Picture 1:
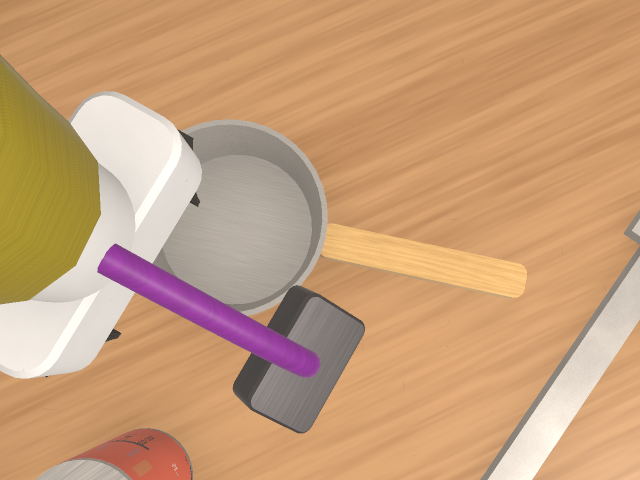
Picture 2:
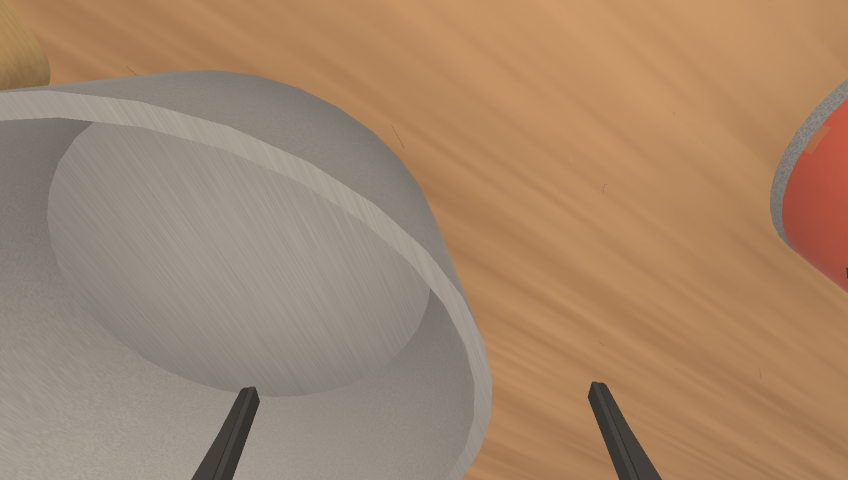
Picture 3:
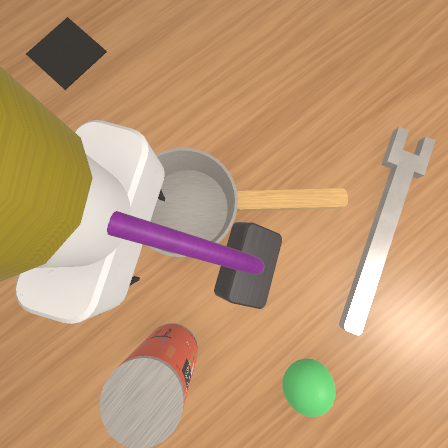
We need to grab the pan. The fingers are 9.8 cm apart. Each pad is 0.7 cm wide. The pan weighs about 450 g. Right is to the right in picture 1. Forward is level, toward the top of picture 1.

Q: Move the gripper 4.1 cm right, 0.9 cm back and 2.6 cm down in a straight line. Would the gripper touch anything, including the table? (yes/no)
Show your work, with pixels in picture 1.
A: Path of the gripper's tip: [155, 266] to [222, 283]
Height above the table: 2.1 cm to -0.5 cm
After 3.4 cm, a finger hits the pan at [242, 218].
Answer: yes
